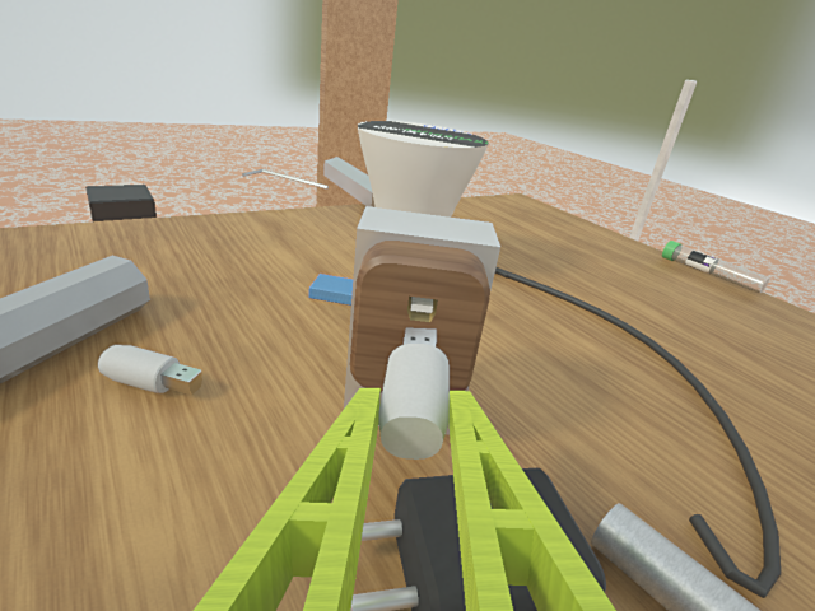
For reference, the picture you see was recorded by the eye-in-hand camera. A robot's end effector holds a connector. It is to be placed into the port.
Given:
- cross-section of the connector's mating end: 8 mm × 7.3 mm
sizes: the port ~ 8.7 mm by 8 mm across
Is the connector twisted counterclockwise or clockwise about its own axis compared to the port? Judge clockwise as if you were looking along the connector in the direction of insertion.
Counterclockwise

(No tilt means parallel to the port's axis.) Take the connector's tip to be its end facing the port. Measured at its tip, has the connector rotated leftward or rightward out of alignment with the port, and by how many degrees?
Rightward, 2°

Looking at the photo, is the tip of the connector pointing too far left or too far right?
It's pointing too far right.
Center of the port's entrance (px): [421, 309]
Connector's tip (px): [420, 339]
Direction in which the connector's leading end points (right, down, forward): [0.07, -0.46, 0.89]
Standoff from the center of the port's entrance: 17.1 mm
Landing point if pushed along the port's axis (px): [421, 309]
